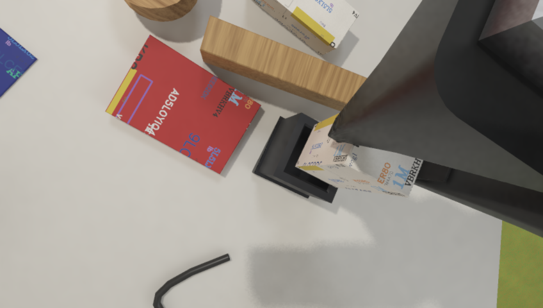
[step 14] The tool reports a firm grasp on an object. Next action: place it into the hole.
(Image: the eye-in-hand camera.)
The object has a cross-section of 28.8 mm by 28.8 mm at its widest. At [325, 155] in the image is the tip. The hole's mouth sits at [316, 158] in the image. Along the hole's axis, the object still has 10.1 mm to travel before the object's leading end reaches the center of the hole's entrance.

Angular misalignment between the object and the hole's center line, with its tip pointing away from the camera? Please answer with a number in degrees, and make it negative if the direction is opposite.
5
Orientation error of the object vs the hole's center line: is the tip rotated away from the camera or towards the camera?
away
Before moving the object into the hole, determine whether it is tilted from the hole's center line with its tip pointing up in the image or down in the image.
down
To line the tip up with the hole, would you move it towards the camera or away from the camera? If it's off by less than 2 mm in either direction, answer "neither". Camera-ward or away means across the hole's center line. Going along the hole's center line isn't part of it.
neither
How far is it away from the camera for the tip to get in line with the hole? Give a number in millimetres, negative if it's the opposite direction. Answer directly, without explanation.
-1.0
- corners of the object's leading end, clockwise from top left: [315, 126], [352, 146], [335, 186], [296, 166]
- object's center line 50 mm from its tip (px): [364, 150]
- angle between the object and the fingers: 6°
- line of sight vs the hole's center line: 24°
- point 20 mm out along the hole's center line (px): [330, 159]
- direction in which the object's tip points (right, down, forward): [-0.18, 0.07, 0.98]
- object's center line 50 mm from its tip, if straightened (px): [373, 156]
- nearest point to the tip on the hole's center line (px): [323, 158]
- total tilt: 6°
